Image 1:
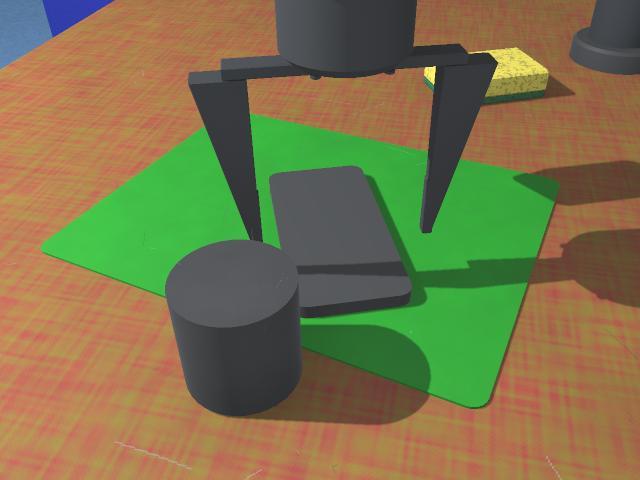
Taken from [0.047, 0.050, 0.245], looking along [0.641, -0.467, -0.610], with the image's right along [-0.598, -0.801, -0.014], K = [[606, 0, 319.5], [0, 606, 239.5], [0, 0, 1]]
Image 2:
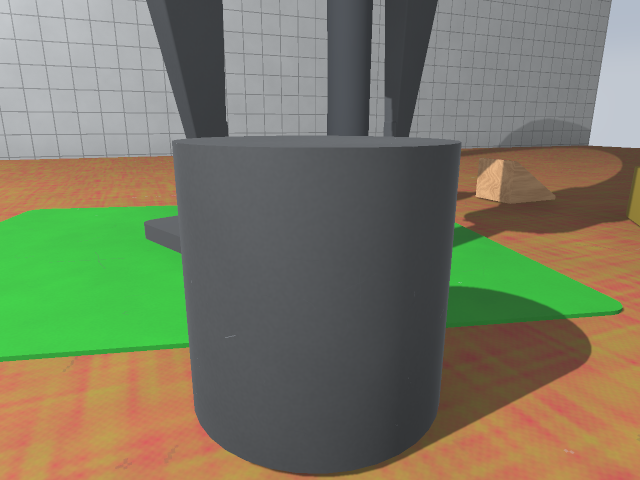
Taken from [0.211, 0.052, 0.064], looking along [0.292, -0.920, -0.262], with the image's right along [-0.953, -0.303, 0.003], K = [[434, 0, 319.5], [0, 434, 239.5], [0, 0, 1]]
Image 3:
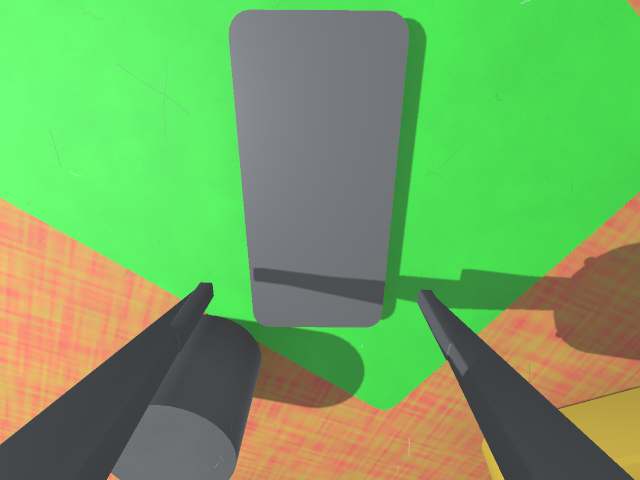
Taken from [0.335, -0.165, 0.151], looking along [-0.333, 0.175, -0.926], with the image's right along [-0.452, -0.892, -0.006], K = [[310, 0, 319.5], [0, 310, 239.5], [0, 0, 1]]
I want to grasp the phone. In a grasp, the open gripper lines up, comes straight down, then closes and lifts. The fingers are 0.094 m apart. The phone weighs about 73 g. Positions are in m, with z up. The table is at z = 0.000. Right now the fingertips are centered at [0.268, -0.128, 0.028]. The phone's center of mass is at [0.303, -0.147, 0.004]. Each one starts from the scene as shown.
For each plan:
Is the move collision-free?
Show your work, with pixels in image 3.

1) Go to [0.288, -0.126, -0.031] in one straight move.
Path of the gripper's tip: [315, 292] to [299, 218]
Height above the table: 0.028 m to -0.031 m
After 0.031 m, a finger hits the table at [396, 248].
Answer: No.

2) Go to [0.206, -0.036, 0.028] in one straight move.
Path of the gripper's tip: [315, 292] to [223, 437]
Height above the table: 0.028 m to 0.028 m
After 0.036 m, a finger hits the plastic cylinder at [151, 406].
Answer: No.
